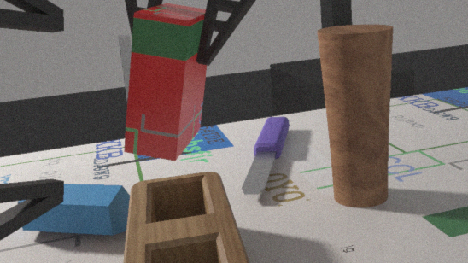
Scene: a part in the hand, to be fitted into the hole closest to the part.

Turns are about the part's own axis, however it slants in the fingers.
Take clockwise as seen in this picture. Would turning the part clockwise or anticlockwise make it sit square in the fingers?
clockwise
